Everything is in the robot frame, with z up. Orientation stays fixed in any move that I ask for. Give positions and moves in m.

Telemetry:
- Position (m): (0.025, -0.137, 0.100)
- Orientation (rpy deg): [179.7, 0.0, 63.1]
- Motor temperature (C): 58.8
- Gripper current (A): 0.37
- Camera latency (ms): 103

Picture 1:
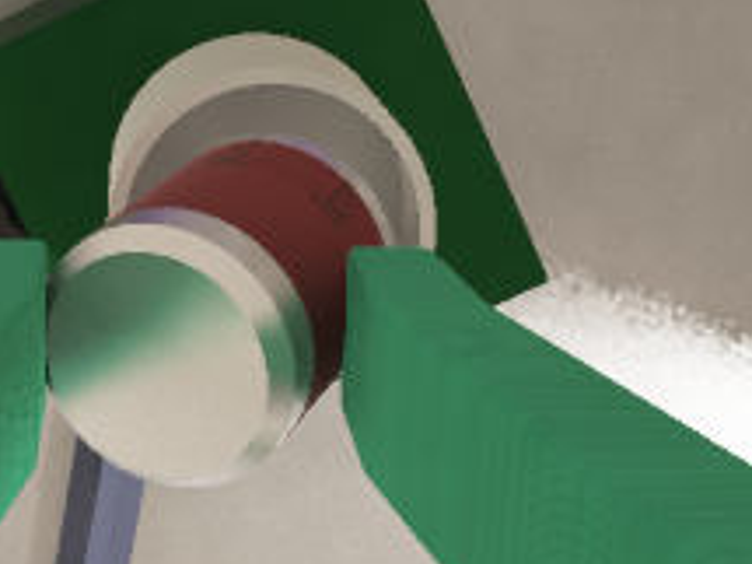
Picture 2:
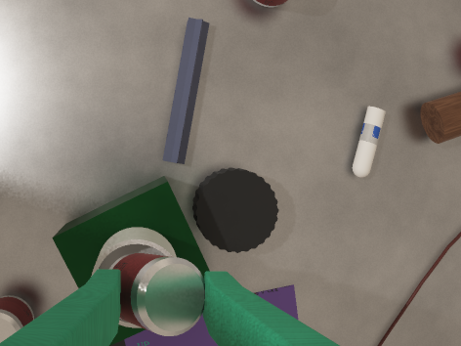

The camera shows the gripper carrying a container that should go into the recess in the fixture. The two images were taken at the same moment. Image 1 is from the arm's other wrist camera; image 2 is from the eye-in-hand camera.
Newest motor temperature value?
58.8 C
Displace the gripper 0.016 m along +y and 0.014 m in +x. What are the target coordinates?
(0.039, -0.121, 0.100)
